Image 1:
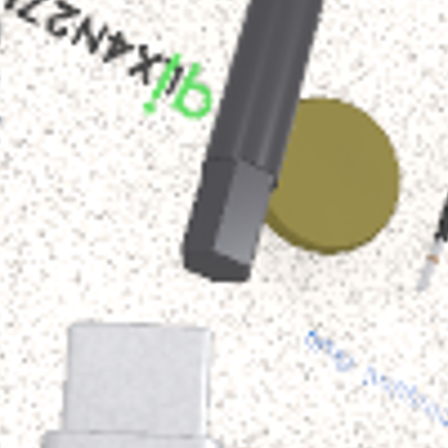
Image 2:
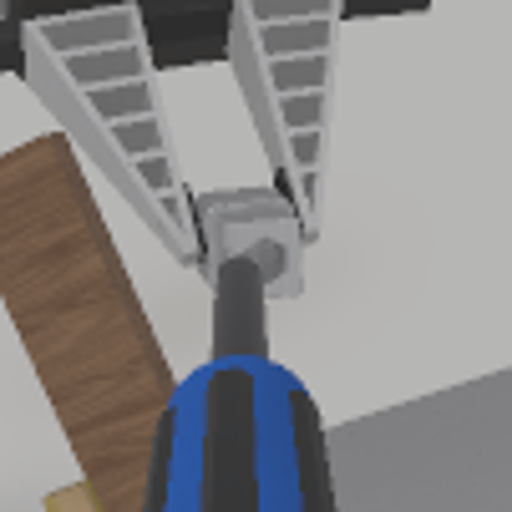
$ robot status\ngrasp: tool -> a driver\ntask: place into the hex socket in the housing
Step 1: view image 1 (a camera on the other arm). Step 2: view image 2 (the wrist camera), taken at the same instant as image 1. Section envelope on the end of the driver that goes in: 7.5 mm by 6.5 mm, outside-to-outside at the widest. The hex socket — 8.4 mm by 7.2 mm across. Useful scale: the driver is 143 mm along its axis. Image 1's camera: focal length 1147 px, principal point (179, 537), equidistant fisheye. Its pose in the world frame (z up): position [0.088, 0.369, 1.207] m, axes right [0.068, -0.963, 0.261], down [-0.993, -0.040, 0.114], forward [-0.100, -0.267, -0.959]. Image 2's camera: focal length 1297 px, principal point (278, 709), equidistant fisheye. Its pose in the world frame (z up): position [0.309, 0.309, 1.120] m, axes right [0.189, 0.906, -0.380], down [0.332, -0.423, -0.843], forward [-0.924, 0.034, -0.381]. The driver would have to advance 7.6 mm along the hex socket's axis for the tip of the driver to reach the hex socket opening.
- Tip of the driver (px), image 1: (213, 270)
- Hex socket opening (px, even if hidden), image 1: (143, 344)
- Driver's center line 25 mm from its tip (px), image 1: (273, 49)
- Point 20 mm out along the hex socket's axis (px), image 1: (156, 148)
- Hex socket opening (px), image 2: (265, 260)
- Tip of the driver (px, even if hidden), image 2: (239, 275)
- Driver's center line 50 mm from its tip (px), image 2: (240, 378)
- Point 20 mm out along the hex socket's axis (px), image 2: (294, 289)
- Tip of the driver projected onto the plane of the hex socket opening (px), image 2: (229, 265)
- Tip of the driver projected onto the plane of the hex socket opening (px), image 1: (209, 348)
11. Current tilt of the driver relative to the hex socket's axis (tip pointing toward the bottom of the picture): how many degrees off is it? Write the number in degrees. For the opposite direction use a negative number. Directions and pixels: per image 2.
-1
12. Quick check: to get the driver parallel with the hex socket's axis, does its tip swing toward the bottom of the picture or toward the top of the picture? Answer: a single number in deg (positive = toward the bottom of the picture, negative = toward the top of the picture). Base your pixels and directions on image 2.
1
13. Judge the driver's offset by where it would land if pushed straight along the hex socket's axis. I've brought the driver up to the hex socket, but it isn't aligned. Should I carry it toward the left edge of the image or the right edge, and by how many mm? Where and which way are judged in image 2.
The right edge, 6.0 mm
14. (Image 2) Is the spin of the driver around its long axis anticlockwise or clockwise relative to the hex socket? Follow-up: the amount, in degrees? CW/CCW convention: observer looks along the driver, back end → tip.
Unclear from this view: somewhere between 19° clockwise and 8° anticlockwise. A closer look or another angle would help.
